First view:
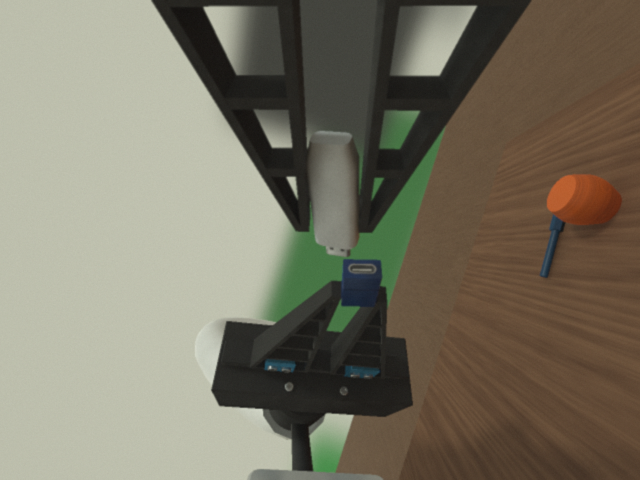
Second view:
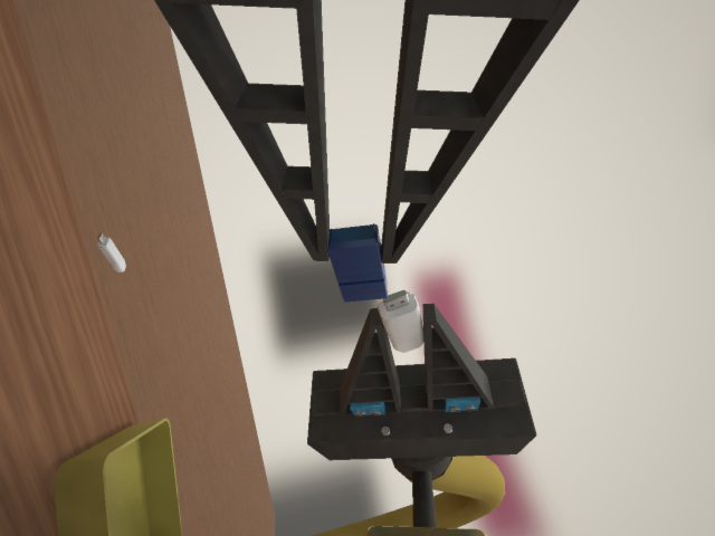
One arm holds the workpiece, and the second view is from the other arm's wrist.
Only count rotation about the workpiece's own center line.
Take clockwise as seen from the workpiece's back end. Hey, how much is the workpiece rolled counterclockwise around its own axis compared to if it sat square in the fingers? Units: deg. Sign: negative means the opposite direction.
-14
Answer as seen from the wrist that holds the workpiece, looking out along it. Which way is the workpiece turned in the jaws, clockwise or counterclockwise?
Clockwise
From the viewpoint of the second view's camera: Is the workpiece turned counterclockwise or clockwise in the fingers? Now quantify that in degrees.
Counterclockwise, 14°
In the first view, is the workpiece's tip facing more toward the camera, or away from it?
Away
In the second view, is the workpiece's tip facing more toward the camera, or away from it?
Toward
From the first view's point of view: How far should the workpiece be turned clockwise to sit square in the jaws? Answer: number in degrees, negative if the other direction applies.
-14
